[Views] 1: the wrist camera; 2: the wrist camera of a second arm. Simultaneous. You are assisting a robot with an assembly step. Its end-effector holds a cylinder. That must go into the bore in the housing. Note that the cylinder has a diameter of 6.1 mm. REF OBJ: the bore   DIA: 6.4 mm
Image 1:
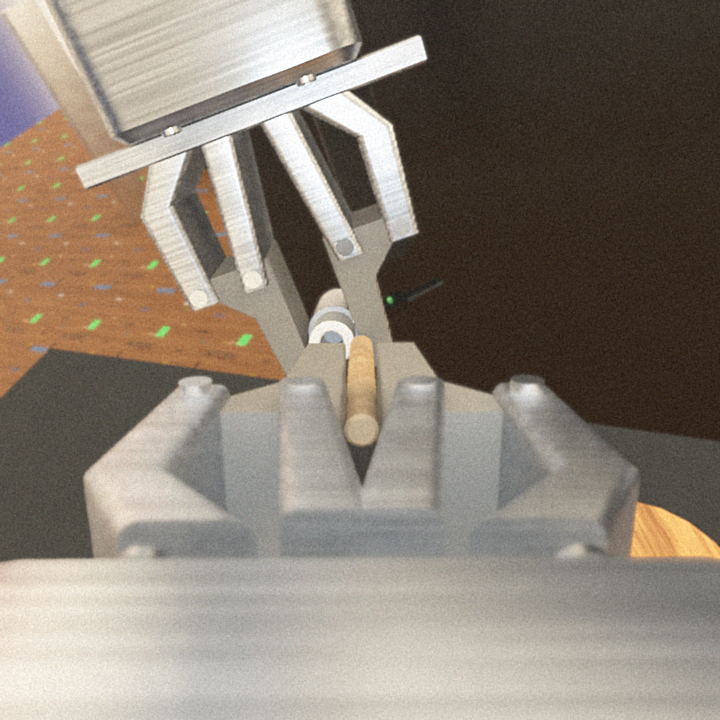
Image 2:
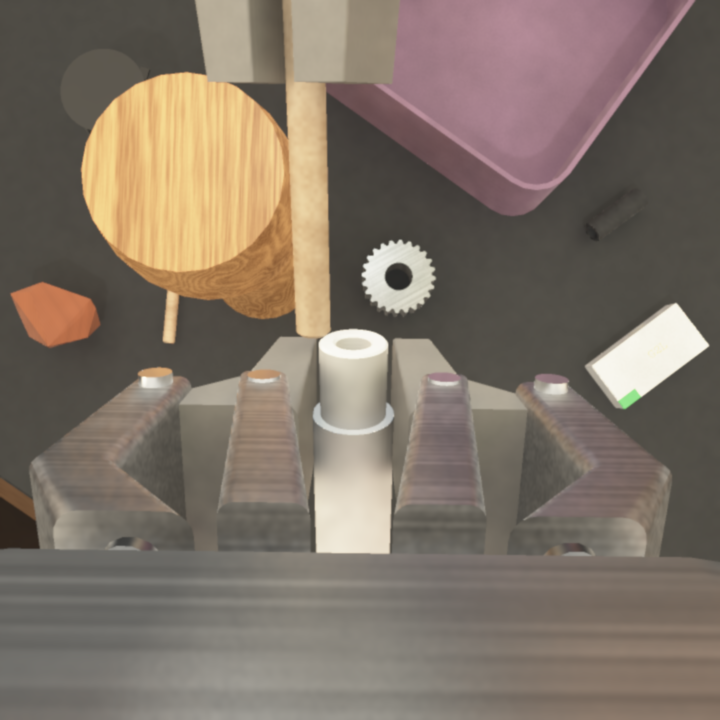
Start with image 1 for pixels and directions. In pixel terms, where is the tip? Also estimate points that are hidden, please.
[361, 345]
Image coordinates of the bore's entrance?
[331, 343]
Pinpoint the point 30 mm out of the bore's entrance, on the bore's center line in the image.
[324, 375]
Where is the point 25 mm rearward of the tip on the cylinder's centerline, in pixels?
[361, 373]
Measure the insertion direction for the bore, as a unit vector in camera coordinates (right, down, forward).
[0.01, -0.25, 0.97]
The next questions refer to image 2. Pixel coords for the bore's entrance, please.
[353, 341]
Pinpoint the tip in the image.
[313, 333]
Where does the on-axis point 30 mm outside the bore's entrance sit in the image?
[353, 166]
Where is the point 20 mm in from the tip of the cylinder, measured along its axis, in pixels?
[310, 223]
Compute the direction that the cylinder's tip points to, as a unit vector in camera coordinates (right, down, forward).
[0.00, 0.92, 0.40]
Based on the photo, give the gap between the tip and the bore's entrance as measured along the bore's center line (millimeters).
0
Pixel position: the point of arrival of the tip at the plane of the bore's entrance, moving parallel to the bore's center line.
[313, 334]
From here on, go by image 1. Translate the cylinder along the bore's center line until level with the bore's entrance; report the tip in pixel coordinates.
[361, 345]
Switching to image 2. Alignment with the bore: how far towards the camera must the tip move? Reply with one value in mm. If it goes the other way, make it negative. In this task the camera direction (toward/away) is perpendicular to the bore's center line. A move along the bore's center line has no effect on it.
+4
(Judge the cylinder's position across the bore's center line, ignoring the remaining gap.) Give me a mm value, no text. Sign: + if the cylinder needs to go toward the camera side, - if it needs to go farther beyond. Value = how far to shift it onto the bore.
4
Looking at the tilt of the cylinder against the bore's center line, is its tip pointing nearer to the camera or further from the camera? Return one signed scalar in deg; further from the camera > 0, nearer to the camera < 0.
-1
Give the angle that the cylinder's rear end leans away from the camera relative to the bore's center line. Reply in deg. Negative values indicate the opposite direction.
+1
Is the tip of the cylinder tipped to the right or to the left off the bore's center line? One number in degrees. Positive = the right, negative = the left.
0
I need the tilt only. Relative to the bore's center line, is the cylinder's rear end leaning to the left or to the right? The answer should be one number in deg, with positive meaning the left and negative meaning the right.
0
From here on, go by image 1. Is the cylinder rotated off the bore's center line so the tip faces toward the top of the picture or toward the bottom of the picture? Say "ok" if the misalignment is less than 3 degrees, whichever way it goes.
ok
